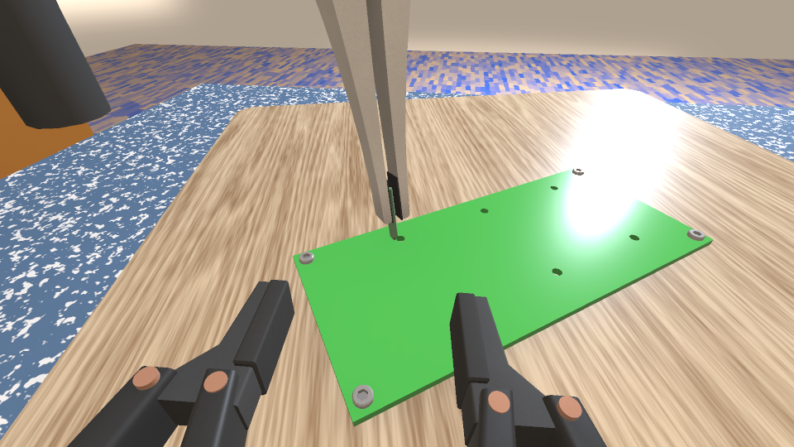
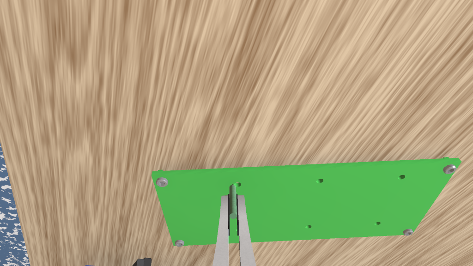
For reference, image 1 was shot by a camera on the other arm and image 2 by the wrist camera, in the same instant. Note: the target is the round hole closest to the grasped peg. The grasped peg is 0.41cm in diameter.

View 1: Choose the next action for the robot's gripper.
Swing the grasped peg's tail end 6° to the right and 11° toward the viewer, pivoting on its leading end. Shift the grasped peg 2.9 mm to the right and 1.1 mm away from the viewer. Then push it straight in.
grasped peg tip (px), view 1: [394, 239]
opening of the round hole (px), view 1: [400, 238]
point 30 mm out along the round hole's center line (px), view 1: [400, 187]
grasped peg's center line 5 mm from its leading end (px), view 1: [393, 230]
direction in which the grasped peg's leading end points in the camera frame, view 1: [0.12, 0.89, 0.45]
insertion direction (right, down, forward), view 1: [0.01, 0.79, 0.61]
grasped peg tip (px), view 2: [232, 184]
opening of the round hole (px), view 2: [237, 184]
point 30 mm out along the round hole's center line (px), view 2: [239, 227]
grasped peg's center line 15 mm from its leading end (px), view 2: [232, 200]
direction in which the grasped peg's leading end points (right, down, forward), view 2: [-0.02, -0.46, 0.89]
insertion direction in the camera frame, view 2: [-0.04, -0.64, 0.77]
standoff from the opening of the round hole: 0.3 mm
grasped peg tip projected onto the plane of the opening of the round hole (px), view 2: [232, 184]
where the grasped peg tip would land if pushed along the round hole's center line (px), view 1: [394, 240]
